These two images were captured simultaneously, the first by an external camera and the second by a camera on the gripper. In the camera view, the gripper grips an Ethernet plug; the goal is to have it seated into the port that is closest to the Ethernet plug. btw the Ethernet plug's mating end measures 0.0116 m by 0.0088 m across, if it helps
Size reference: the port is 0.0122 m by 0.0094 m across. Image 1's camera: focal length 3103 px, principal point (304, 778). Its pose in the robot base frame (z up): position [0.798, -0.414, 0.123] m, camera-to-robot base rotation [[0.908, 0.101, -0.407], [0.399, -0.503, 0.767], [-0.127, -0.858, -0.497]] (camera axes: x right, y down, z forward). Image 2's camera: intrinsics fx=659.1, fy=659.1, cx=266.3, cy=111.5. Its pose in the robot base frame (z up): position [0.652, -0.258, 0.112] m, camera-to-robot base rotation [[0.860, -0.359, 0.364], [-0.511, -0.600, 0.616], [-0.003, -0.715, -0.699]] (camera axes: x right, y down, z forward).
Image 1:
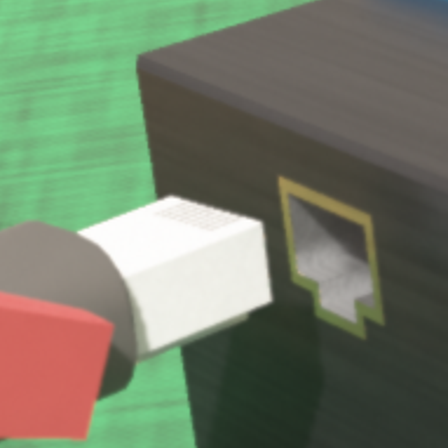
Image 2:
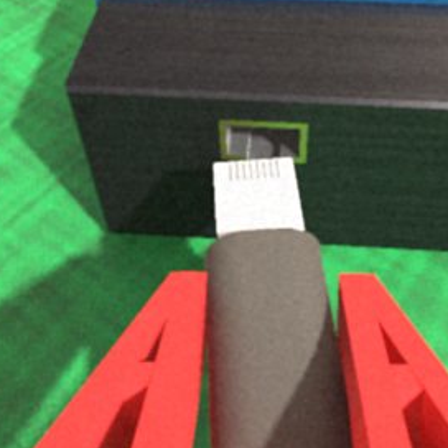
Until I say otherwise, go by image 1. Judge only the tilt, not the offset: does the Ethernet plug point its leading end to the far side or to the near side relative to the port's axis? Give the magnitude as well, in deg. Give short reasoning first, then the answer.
If it were straight, the Ethernet plug would be seen about 64° from end-on
It's seen about 55° from end-on
Its tail end leans 64 - 55 = 9° to the near side, so its leading end points to the far side
So: far side, 9°
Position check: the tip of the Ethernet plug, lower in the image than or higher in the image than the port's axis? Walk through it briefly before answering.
Leading end at (222, 247), port at (330, 249)
Gap along the axis ≈ 9.6 mm
Pushed straight in, it lands at (321, 214)
Its miss has a component of 36.6 px toward the top of the picture
Scale that way ≈ 12.24 px/mm
Offset = 36.6 / 12.24 = 3.0 mm
So: higher
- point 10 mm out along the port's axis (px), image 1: (228, 285)
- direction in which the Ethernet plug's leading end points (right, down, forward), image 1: [0.75, -0.39, 0.53]
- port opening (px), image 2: (263, 141)
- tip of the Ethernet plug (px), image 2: (253, 174)
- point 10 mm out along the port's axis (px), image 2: (258, 188)
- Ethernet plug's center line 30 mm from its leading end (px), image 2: (273, 360)
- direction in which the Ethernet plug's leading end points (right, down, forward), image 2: [-0.10, -0.68, 0.73]
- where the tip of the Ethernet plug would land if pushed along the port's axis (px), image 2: (258, 129)
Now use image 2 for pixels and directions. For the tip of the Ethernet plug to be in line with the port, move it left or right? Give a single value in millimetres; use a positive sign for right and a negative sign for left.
1.1
